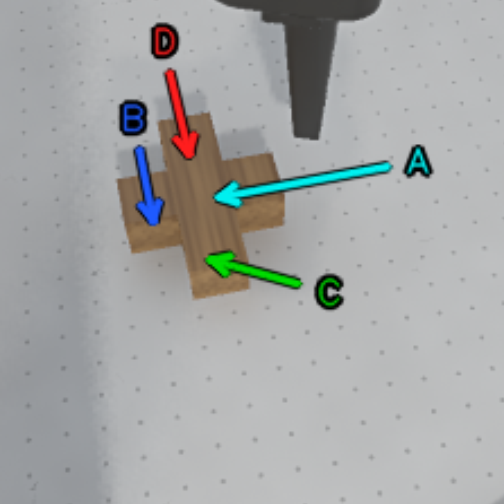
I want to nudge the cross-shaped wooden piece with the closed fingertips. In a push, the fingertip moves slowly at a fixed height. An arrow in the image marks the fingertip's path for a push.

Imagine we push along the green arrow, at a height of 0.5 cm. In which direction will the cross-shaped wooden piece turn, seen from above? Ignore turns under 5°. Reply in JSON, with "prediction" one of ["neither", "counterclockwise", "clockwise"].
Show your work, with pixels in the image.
The push goes from (297, 283) to (210, 259).
In the image, it goes mostly left.
The center of mass is at (202, 202). Projected to the push's height, it's at (203, 211).
The push's line passes below the center of mass.
Pushing left, below the center of mass, turns it clockwise.
Answer: {"prediction": "clockwise"}
